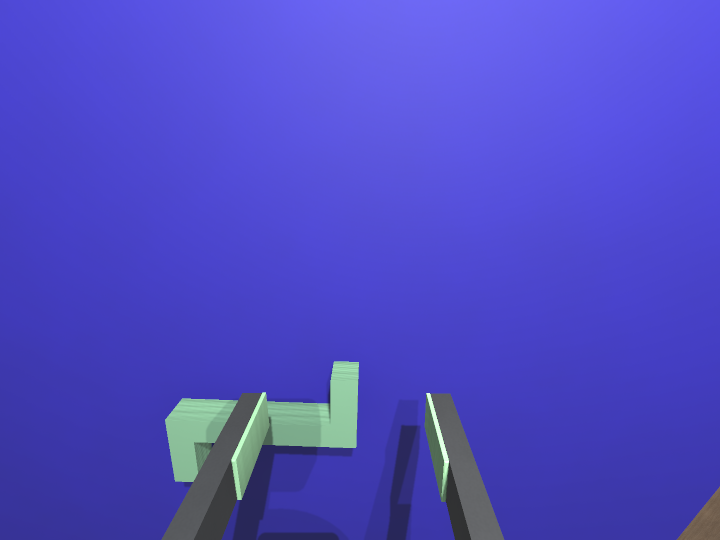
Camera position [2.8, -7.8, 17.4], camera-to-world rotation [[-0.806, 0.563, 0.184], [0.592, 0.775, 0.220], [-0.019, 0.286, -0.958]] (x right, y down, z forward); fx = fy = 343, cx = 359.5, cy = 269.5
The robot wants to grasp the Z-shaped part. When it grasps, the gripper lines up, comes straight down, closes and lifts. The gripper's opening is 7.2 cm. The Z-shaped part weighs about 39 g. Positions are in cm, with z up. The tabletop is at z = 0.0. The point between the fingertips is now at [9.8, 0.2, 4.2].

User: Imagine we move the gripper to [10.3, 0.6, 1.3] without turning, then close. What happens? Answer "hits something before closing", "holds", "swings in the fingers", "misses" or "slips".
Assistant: holds

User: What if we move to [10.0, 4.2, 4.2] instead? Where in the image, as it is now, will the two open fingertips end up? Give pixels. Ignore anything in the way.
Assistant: [318, 466] and [467, 467]
